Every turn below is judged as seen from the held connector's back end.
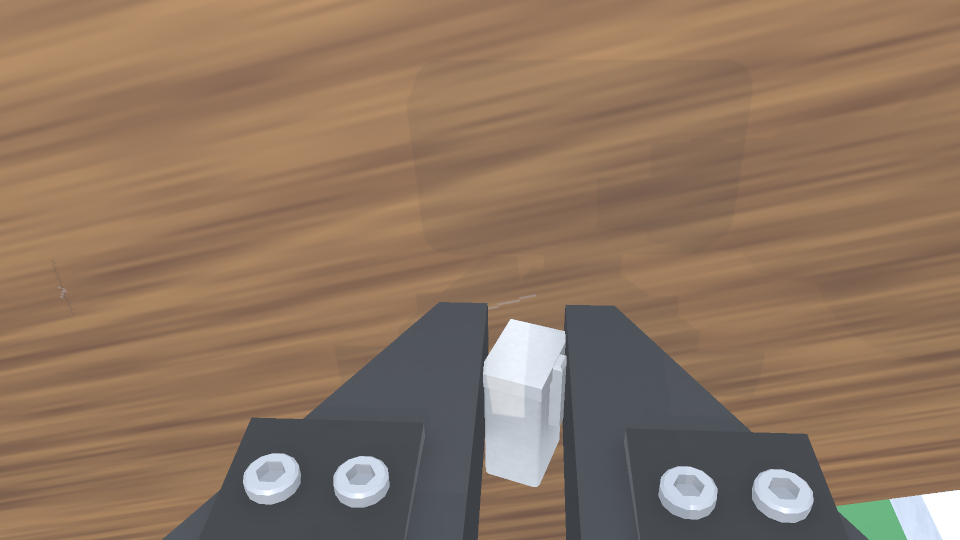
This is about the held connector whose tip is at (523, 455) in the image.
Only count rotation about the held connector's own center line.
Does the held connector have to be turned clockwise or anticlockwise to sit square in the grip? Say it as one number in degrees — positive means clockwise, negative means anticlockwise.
-18.8
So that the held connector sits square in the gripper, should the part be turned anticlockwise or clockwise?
Anticlockwise
